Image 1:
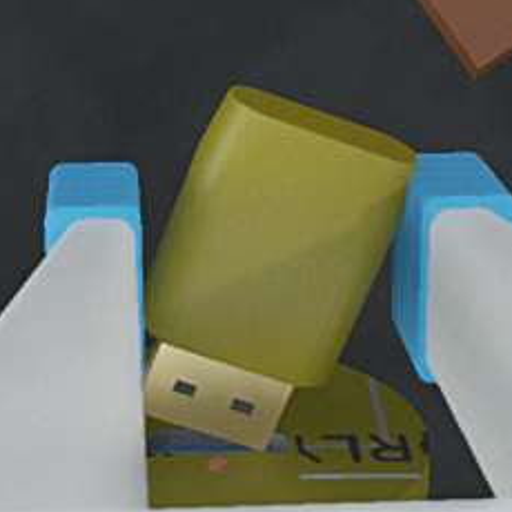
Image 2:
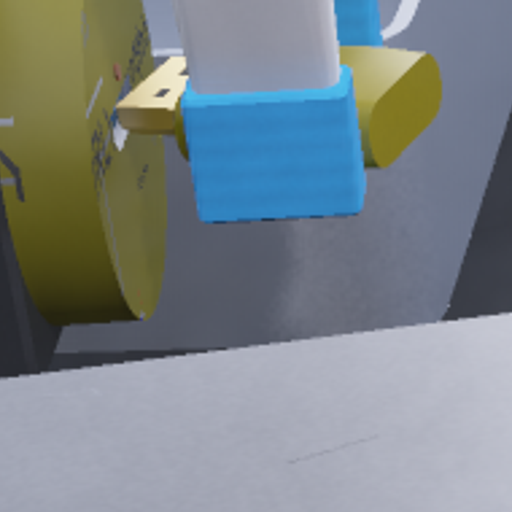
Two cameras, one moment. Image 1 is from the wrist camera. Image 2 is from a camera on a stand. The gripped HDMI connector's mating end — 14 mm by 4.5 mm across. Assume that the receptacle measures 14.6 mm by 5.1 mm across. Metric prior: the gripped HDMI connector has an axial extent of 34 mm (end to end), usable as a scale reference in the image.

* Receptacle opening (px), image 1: (216, 440)
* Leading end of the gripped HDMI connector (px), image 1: (197, 422)
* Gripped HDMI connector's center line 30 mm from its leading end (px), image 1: (309, 161)
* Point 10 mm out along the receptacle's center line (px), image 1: (216, 351)
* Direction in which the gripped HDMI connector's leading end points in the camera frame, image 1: [-0.34, 0.88, 0.33]
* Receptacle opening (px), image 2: (123, 114)
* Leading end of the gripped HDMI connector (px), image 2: (146, 98)
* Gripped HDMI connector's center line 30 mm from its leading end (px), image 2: (375, 108)
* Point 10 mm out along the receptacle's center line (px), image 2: (208, 109)
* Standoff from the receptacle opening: 3 mm
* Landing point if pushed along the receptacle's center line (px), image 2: (123, 99)
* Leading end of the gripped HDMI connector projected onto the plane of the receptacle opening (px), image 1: (197, 446)

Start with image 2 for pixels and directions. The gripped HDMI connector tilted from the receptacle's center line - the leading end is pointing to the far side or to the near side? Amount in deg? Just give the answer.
Far side, 21 degrees

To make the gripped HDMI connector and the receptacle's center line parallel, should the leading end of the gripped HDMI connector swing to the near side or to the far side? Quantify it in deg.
Near side, 21 degrees

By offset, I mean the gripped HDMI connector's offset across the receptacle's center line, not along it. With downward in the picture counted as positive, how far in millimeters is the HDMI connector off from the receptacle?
-2 mm

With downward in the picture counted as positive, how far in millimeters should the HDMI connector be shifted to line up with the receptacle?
+2 mm

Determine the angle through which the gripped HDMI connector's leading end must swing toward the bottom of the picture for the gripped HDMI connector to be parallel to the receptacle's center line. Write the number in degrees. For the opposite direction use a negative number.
6

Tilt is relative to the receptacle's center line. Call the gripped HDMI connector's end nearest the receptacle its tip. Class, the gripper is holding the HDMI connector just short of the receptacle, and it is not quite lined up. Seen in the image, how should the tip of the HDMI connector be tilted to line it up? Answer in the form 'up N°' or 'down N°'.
down 6°

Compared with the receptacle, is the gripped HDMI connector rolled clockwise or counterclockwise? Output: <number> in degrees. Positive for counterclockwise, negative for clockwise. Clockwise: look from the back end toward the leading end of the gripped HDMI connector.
3

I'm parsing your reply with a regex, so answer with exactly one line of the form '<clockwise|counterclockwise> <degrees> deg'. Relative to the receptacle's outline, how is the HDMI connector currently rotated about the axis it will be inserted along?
counterclockwise 3 deg

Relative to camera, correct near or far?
Near

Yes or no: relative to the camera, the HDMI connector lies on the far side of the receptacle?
Yes

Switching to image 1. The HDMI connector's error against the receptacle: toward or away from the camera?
Toward

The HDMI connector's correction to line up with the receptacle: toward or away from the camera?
Away

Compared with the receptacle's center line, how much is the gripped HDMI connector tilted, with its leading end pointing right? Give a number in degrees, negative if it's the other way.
-21

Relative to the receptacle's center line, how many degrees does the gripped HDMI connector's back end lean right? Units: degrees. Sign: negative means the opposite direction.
21
